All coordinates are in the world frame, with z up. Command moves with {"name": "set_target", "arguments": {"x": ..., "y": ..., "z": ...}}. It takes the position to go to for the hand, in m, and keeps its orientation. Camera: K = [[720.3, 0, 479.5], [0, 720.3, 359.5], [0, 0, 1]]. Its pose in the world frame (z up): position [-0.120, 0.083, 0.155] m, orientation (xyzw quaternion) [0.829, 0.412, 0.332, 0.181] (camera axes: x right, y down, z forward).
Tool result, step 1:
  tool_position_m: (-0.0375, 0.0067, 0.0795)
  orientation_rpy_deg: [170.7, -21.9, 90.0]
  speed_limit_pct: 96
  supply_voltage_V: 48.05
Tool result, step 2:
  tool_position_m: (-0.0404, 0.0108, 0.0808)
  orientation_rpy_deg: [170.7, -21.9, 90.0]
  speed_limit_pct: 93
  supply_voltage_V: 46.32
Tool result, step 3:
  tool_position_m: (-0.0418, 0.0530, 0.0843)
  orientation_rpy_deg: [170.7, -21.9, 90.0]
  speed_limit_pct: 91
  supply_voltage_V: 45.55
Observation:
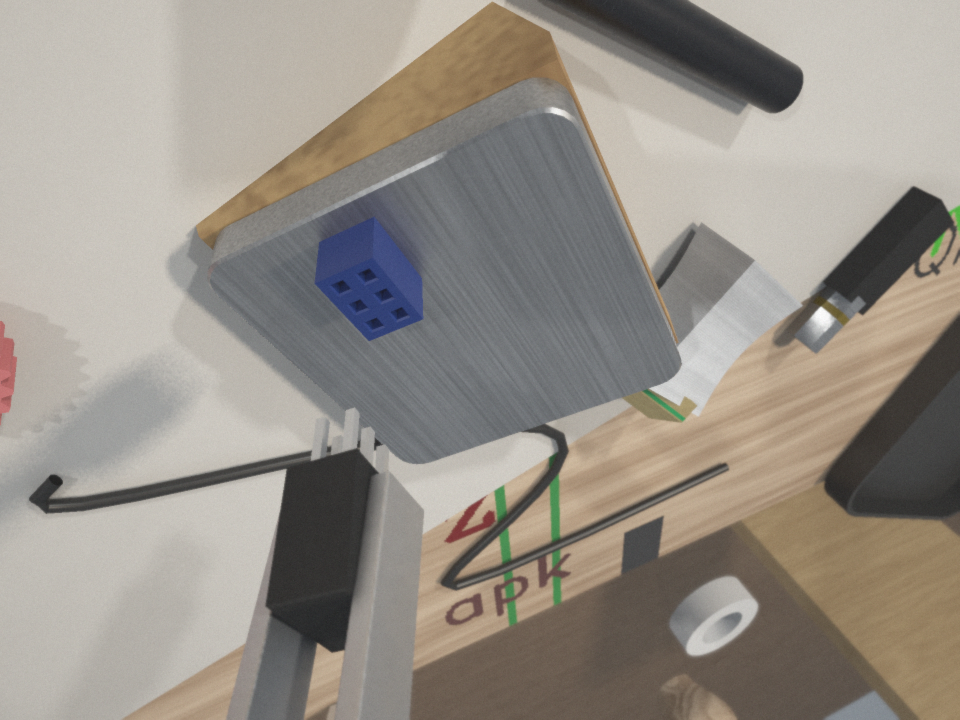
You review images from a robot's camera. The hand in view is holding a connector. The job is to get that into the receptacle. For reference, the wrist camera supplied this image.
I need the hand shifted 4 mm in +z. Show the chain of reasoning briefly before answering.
Now at (-0.0418, 0.0530, 0.0843)
Move by (0.0000, 0.0000, 0.0040)
x: -0.0418 + 0.0000 = -0.0418
y: 0.0530 + 0.0000 = 0.0530
z: 0.0843 + 0.0040 = 0.0883
Answer: {"name": "set_target", "arguments": {"x": -0.0418, "y": 0.0530, "z": 0.0883}}
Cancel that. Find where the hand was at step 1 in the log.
(-0.0375, 0.0067, 0.0795)
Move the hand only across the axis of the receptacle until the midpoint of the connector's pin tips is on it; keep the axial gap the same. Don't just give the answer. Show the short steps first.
Now at (-0.0418, 0.0530, 0.0843)
Move by (-0.0056, 0.0056, 0.0022)
x: -0.0418 - 0.0056 = -0.0474
y: 0.0530 + 0.0056 = 0.0586
z: 0.0843 + 0.0022 = 0.0865
Answer: {"name": "set_target", "arguments": {"x": -0.0474, "y": 0.0586, "z": 0.0865}}
